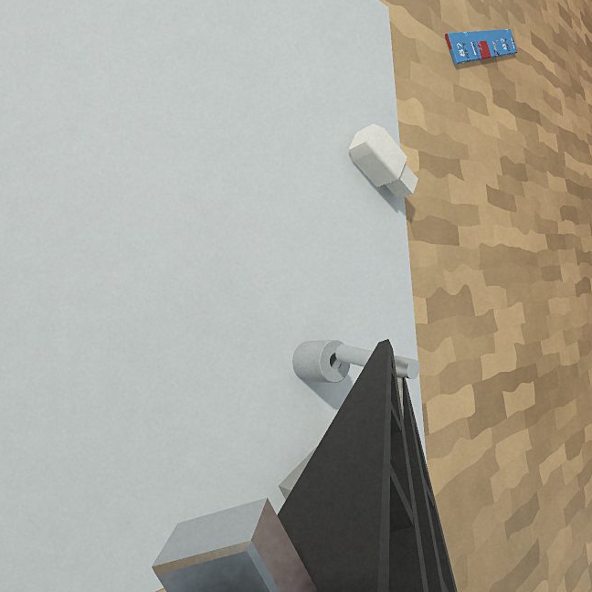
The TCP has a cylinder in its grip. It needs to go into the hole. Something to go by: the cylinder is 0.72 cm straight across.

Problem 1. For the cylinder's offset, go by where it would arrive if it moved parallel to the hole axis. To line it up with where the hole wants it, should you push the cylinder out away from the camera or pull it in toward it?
Push out

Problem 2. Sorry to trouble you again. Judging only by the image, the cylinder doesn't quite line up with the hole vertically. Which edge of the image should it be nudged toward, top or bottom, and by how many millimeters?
Bottom, 3.6 mm

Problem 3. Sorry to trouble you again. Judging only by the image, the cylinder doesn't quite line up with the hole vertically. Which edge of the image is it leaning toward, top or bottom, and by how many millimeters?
Top, 3.6 mm

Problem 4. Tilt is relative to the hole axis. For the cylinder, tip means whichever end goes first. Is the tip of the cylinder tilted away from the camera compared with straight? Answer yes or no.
yes

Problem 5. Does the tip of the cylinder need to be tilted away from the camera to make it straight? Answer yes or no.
no

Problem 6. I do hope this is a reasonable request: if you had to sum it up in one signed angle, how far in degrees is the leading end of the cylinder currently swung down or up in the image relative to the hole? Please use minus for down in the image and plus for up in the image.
+9°

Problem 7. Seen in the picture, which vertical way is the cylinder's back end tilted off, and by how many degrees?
Down, 9°

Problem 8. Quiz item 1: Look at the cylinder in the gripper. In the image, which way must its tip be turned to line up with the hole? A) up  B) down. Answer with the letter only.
B
